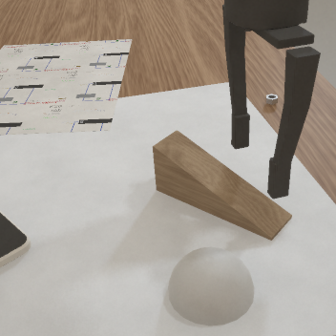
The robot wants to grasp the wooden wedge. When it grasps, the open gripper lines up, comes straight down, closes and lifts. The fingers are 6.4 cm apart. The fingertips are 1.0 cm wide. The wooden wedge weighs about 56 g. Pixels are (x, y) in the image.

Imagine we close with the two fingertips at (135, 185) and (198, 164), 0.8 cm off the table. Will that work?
No.
